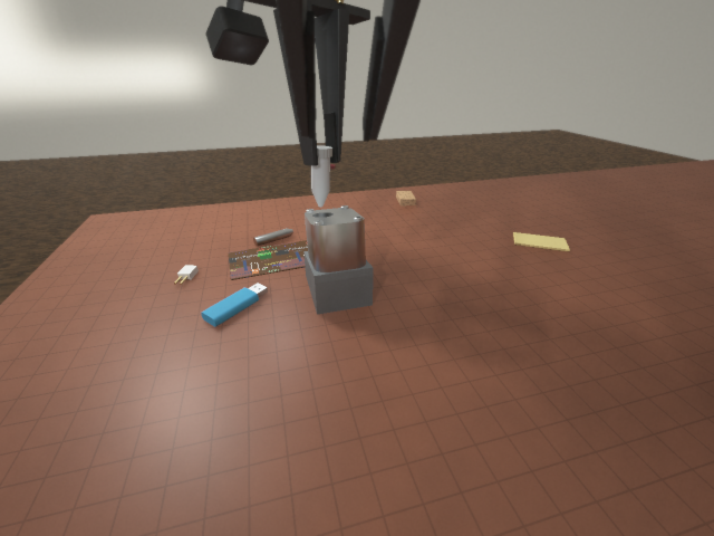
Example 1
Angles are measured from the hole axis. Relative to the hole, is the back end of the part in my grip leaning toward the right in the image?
Yes
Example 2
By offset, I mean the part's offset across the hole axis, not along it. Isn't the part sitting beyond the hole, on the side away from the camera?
Yes
